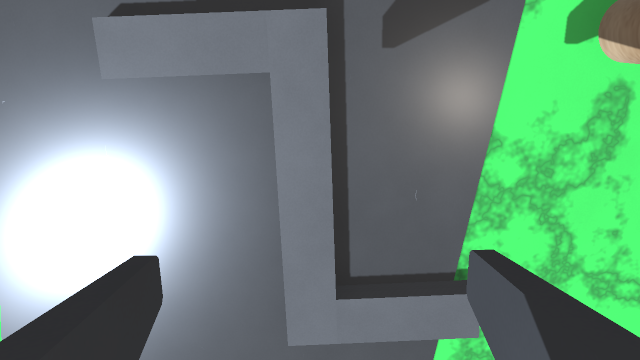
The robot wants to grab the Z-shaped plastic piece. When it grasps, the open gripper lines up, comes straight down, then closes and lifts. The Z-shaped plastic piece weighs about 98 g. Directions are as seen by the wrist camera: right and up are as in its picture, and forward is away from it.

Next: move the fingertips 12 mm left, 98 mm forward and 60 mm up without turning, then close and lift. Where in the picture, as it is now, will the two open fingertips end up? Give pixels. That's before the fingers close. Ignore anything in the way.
(205, 94) and (371, 91)

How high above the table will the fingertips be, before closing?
14 mm

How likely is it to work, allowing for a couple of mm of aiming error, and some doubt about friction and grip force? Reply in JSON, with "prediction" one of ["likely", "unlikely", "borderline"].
{"prediction": "unlikely"}

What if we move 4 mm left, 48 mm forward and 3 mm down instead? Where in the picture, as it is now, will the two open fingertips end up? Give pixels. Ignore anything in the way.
(194, 257) and (411, 253)

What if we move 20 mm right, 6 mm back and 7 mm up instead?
(244, 252) and (566, 247)

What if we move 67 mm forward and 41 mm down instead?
(219, 351) and (413, 347)
